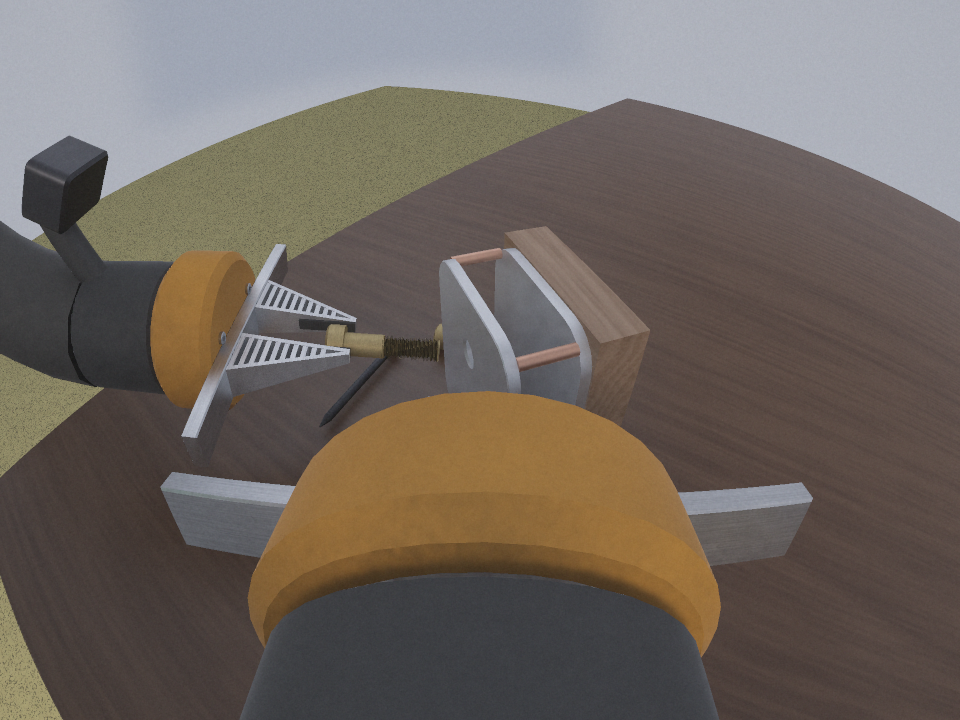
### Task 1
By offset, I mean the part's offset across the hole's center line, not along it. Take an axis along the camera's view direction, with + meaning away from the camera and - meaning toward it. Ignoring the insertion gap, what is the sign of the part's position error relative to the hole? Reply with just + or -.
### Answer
+
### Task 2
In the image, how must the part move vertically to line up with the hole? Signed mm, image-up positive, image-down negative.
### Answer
-4 mm
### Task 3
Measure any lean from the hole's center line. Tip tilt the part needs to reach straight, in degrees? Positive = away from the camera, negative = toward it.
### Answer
+6°
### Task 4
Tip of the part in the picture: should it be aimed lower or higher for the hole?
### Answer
higher
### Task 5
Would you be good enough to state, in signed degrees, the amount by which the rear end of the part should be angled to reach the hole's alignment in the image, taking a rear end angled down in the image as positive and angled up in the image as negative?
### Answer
+18°
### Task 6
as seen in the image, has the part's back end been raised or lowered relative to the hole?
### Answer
it's been raised.
